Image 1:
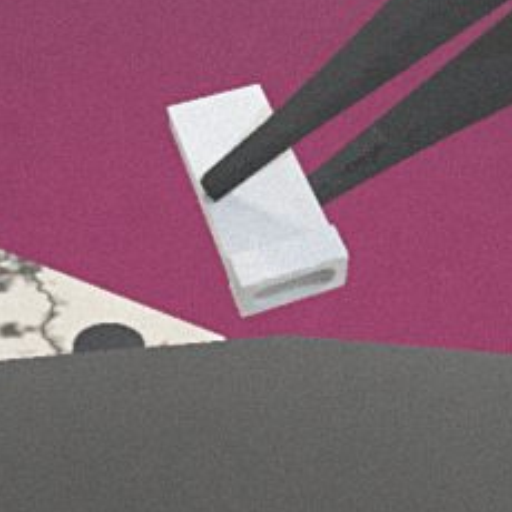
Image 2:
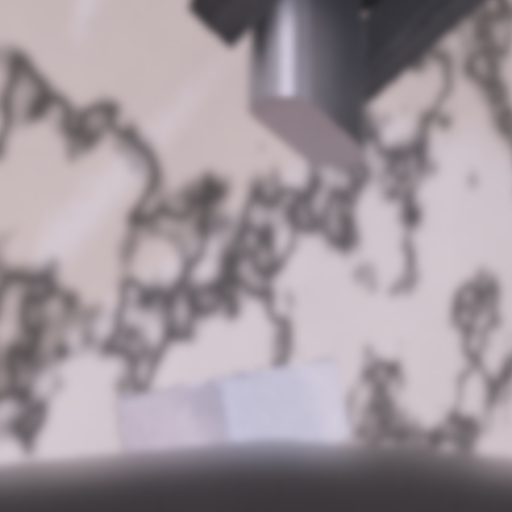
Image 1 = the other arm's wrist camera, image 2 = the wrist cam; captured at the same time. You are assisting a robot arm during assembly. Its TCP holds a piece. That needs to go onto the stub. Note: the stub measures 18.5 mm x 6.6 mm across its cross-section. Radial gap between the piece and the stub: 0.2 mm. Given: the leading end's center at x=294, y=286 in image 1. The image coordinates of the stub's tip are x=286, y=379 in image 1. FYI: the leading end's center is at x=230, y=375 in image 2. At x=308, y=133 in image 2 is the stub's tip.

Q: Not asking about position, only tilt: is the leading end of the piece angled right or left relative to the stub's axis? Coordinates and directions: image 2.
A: left

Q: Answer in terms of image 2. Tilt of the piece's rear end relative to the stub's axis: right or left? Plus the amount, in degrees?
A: 10 deg right

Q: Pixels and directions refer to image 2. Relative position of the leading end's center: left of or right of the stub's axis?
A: left

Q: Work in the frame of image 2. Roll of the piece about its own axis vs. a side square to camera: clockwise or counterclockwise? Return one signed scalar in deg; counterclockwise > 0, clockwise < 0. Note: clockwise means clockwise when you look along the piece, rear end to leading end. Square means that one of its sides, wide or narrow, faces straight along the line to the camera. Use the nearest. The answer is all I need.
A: 29

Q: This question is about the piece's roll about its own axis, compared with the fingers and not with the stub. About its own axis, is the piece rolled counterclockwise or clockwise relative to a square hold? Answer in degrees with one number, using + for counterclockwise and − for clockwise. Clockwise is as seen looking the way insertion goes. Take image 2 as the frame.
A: 27

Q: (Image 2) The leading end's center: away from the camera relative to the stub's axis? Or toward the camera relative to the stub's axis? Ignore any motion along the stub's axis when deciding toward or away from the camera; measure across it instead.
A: away

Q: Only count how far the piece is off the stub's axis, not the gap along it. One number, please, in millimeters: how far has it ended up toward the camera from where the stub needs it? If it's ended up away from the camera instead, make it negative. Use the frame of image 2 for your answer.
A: -2.2 mm

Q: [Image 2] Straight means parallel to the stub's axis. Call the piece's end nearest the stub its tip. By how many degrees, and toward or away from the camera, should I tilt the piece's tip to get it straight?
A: 18 degrees, away from the camera.

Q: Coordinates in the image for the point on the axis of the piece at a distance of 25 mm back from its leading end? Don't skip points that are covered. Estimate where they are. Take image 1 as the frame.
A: x=255, y=198

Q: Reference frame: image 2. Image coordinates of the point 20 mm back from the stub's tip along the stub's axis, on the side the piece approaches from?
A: x=310, y=321

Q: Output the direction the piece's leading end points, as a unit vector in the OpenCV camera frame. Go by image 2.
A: [-0.17, -0.98, 0.09]

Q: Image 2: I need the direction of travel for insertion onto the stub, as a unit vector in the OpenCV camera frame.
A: [0.02, -0.92, 0.39]

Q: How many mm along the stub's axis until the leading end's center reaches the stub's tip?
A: 24.8 mm

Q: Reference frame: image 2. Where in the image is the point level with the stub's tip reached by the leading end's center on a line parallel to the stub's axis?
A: x=233, y=142

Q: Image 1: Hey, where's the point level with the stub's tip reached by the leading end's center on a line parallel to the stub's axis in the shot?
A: x=295, y=397
